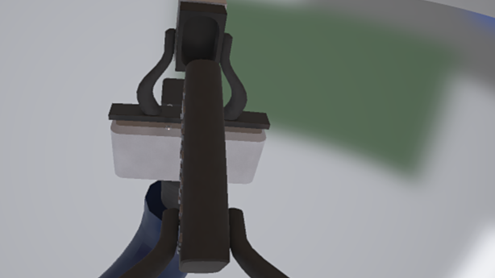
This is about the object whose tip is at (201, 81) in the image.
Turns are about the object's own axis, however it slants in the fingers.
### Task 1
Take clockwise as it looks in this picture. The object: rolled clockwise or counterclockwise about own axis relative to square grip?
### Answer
Clockwise
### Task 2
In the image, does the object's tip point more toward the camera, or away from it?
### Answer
Away
